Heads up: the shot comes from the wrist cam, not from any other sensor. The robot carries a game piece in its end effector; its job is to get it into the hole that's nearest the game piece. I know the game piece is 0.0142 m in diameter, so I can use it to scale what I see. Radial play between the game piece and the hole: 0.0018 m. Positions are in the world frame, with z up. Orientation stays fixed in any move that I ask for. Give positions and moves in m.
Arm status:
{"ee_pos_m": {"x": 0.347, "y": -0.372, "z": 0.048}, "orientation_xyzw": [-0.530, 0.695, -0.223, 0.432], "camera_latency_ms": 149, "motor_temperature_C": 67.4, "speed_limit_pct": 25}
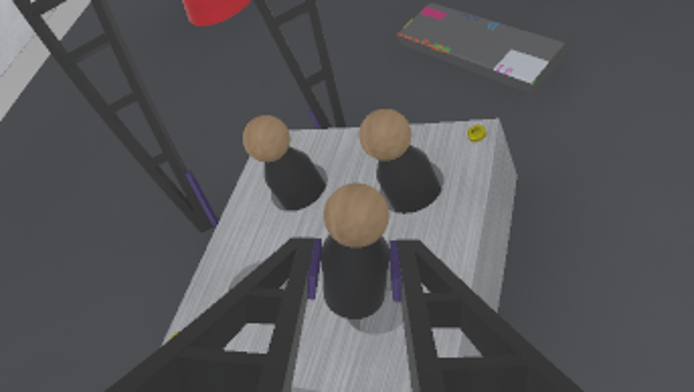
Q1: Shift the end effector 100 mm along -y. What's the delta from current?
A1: {"x": 0.000, "y": -0.100, "z": 0.000}
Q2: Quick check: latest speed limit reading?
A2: 25%
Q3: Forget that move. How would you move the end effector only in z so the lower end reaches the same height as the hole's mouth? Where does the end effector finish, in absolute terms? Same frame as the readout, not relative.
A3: {"x": 0.347, "y": -0.372, "z": 0.043}
